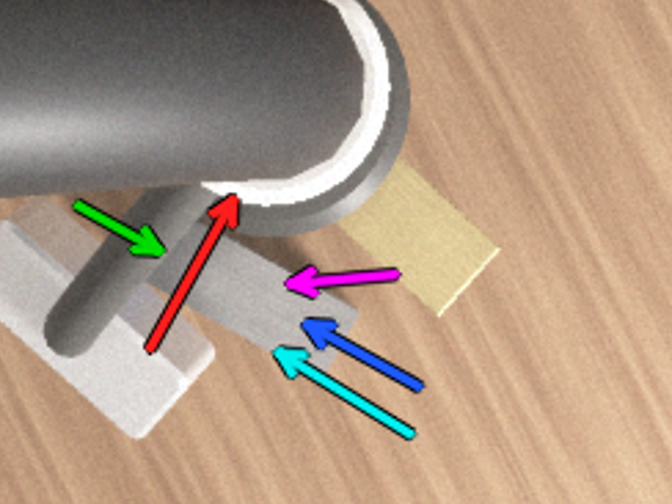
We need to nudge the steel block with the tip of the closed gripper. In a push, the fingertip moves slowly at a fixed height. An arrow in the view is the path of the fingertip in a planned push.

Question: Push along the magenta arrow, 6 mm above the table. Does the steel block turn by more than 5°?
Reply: Yes.
